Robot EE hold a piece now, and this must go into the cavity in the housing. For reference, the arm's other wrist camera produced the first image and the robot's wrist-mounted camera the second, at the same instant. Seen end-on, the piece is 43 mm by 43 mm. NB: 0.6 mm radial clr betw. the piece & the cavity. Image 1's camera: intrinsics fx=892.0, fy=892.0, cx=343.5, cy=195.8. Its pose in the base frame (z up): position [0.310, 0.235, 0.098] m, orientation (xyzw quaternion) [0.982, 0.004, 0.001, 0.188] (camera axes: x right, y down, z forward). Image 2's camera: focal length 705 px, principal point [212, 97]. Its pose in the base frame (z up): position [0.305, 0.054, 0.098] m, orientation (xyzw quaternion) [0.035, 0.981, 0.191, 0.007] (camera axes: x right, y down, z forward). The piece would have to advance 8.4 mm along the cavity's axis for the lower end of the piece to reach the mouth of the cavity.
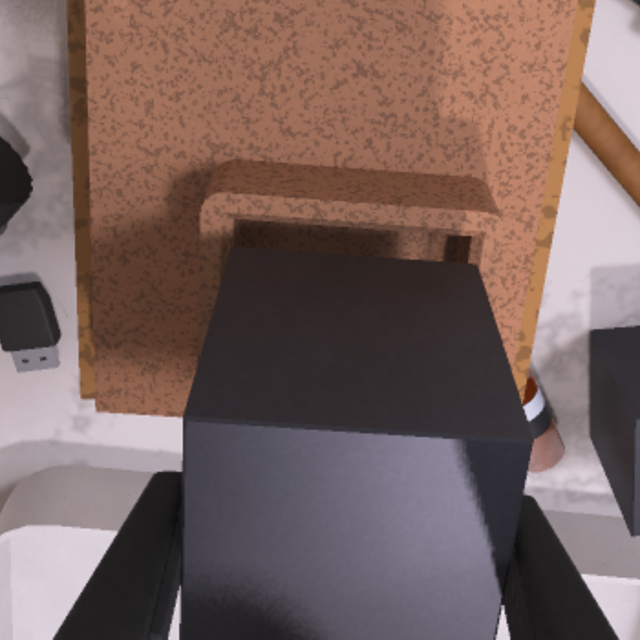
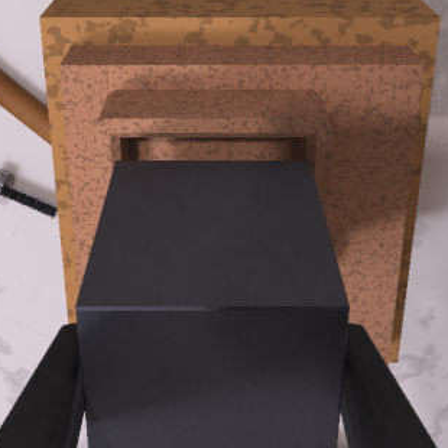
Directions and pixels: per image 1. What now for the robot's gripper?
It's lined up and straight, so slide it straight in.

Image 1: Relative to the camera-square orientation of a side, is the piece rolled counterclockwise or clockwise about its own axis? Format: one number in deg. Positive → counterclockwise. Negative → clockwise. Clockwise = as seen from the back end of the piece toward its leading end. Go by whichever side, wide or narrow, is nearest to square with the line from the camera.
-5
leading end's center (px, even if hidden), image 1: [344, 360]
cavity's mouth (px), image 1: [343, 336]
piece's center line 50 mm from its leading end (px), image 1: [345, 564]
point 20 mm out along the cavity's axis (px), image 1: [343, 396]
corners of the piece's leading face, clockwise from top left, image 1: [233, 247], [474, 265], [445, 462], [226, 447]
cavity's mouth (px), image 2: [213, 222]
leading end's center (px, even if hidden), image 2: [212, 241]
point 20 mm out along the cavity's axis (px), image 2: [213, 271]
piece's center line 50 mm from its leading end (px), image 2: [212, 410]
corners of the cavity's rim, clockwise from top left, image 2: [118, 141], [308, 141], [299, 296], [127, 296]
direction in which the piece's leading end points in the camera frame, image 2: [0.00, -0.38, 0.93]
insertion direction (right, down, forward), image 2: [0.00, -0.37, 0.93]
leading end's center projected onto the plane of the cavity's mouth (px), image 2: [212, 222]
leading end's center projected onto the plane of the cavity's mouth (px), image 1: [344, 336]

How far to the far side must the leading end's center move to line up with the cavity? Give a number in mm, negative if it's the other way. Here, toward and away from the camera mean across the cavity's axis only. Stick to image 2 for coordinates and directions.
0.0

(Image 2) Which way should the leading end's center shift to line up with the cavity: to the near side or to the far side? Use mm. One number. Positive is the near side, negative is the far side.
0.0
